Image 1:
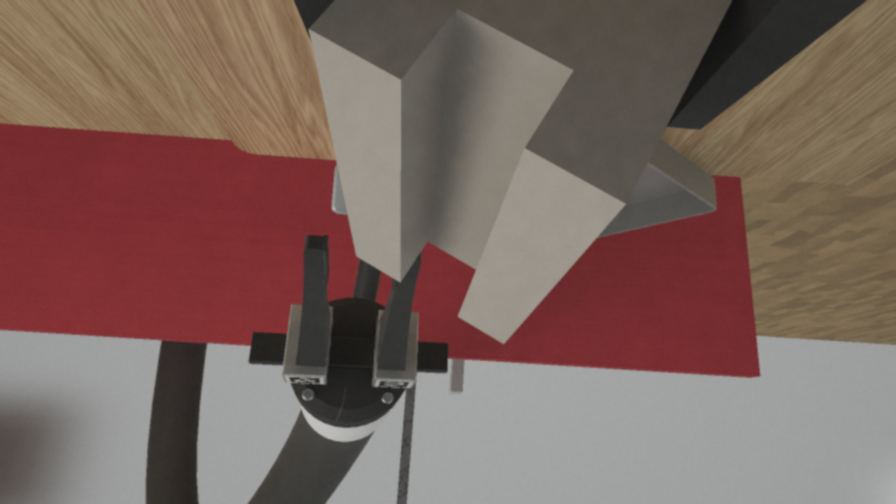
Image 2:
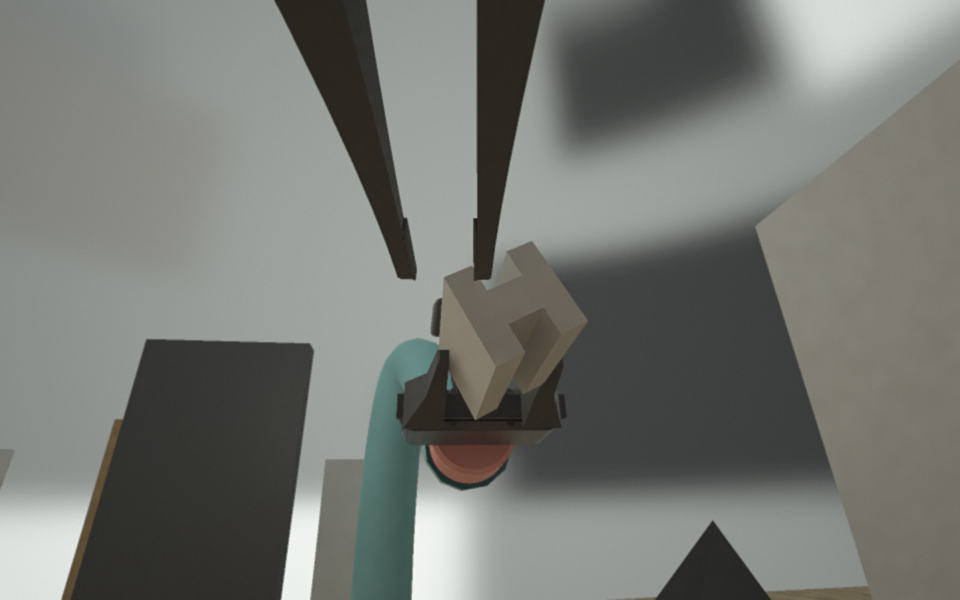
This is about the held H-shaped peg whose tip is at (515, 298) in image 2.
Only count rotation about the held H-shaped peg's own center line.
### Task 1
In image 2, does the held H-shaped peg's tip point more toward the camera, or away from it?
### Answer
toward
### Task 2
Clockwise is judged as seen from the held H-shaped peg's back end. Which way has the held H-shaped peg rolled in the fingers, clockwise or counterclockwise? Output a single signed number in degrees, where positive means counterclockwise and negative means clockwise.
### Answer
-27.3
